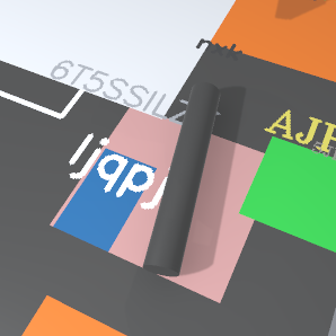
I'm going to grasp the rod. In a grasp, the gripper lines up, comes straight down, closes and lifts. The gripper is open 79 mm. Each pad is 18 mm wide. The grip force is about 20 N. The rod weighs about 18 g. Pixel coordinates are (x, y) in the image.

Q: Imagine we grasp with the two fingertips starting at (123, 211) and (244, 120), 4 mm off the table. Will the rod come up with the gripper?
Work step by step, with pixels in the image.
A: Way in: clear.
The fingers overlap it by 12 mm from their tips.
Width at the pads: 48 mm
Once gripped, the pads press on it head-on.
Weight: about 18 g
Center of mass: (186, 170), 8 mm horizontally from the middle of where it's gripped
The pads can hold that.
Answer: Yes.
